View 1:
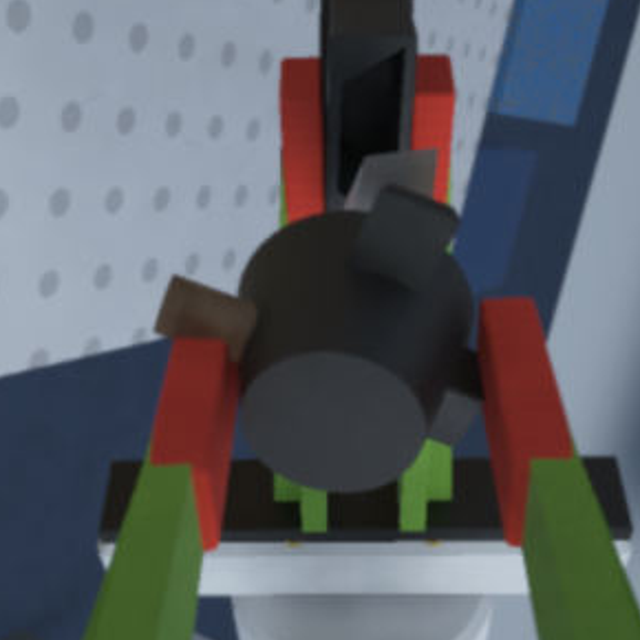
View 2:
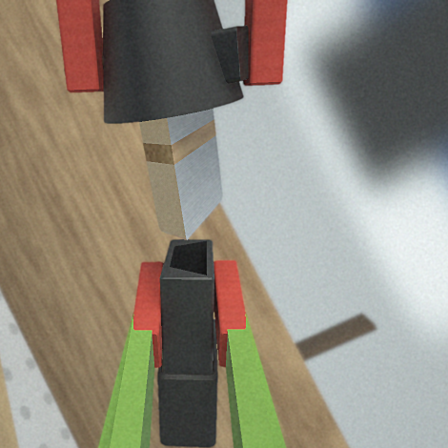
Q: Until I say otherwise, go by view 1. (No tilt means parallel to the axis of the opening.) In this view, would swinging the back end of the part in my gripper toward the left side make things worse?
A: Yes
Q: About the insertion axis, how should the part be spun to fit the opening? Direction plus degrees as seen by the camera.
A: CCW 19°
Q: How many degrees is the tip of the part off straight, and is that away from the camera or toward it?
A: 5°, toward the camera
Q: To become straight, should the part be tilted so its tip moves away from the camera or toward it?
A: It should be tilted so its tip moves away from the camera.
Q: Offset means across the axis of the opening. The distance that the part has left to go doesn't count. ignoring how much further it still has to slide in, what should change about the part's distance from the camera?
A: make it closer
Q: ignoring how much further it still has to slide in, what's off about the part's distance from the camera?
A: it's too far
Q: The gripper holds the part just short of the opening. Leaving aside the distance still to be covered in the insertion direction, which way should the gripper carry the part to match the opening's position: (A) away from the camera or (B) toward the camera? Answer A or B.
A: B
